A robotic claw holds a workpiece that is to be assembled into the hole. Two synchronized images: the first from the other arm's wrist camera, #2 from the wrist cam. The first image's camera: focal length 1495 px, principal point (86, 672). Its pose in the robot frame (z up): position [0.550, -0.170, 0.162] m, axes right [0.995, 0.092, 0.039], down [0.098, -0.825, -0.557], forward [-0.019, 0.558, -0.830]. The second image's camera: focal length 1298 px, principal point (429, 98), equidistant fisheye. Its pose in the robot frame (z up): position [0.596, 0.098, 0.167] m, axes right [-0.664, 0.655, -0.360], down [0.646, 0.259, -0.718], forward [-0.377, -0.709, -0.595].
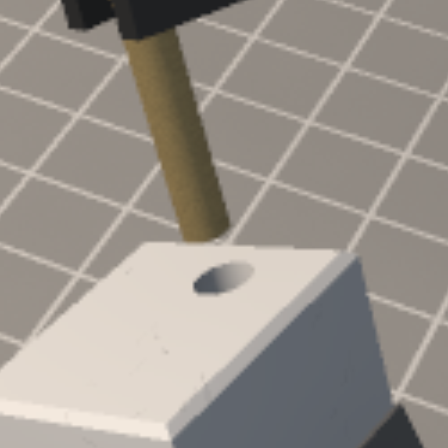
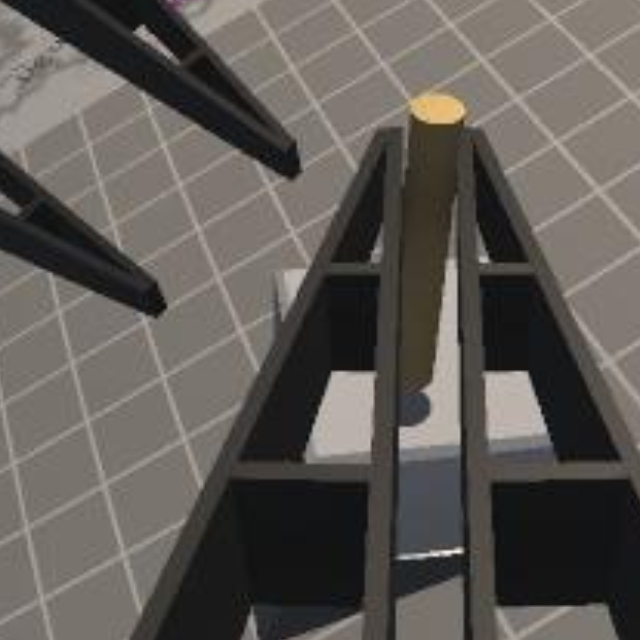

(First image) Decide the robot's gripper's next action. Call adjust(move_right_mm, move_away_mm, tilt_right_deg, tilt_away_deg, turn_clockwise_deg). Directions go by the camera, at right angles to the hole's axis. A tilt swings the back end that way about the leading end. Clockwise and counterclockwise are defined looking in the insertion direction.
adjust(0.3, -0.6, 0, 0, 0)
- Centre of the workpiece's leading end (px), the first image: (206, 231)
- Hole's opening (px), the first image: (223, 278)
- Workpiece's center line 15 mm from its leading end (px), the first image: (173, 117)
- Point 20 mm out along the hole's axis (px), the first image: (179, 129)
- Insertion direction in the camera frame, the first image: [0.32, 0.73, 0.60]
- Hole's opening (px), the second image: (402, 405)
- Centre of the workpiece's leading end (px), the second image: (410, 374)
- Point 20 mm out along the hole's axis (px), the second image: (413, 302)
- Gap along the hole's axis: 6.5 mm
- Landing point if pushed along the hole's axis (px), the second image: (407, 406)
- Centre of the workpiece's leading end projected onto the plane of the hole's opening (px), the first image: (220, 277)
